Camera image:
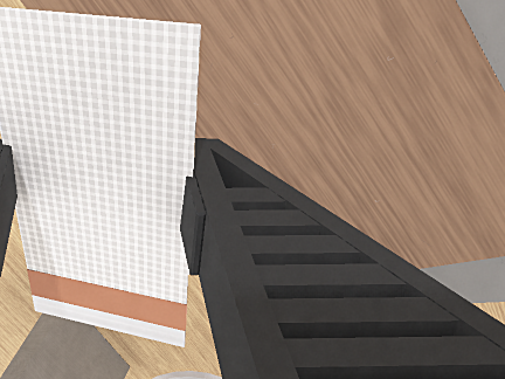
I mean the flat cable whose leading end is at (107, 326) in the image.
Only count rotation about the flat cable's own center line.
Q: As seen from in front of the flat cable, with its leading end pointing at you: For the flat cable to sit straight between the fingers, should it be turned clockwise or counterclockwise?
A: clockwise

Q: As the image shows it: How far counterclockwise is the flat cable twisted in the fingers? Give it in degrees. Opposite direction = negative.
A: -20

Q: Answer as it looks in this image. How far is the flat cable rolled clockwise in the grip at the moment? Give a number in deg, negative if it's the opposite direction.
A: 20

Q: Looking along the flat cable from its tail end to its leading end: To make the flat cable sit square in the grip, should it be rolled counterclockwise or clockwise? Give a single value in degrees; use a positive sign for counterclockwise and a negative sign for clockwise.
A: 20
